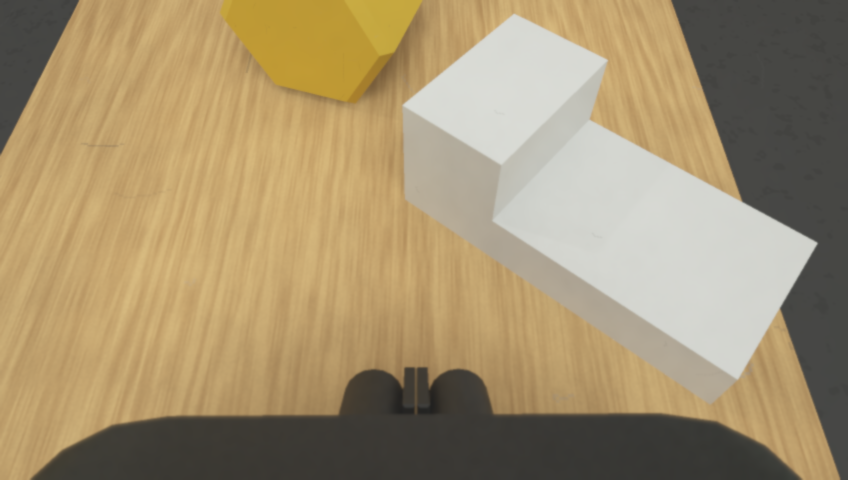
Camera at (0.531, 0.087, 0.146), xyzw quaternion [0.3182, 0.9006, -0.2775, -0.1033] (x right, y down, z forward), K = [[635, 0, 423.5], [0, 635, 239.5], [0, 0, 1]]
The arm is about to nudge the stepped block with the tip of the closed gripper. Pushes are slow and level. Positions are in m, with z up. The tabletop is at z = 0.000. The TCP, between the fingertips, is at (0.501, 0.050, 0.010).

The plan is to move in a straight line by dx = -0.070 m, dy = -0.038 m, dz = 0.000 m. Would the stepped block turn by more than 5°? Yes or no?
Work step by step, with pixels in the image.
The push goes from (416, 411) to (524, 157).
In the image, it goes mostly up.
The center of mass is at (568, 188). Projected to the push's height, it's at (566, 195).
The push's line passes left of the center of mass.
Pushing up, left of the center of mass, turns it clockwise.
Answer: Yes

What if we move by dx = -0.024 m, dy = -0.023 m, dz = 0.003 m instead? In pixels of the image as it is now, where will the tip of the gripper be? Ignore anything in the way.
(433, 276)

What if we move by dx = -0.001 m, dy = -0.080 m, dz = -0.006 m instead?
(241, 198)
